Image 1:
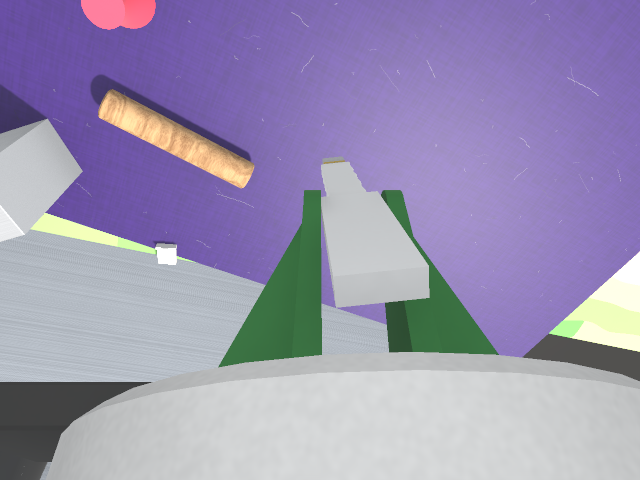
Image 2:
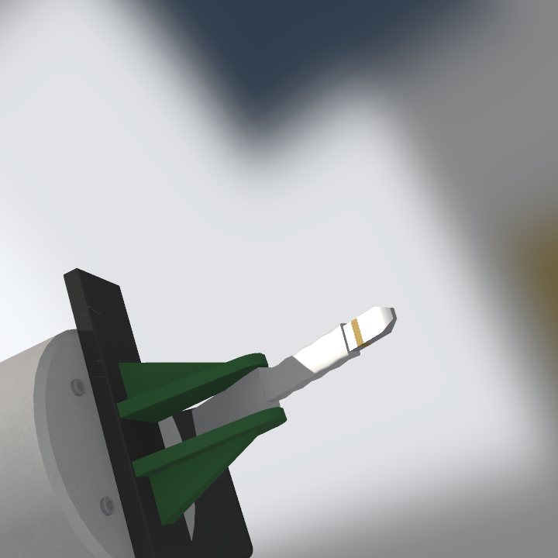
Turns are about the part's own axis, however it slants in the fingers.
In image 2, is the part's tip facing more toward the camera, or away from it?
Toward
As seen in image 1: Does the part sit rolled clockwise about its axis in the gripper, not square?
No
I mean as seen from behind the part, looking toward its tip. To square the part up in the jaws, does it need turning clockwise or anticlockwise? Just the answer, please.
Clockwise
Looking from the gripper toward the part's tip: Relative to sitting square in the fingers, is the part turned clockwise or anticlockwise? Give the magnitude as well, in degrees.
5.5° anticlockwise
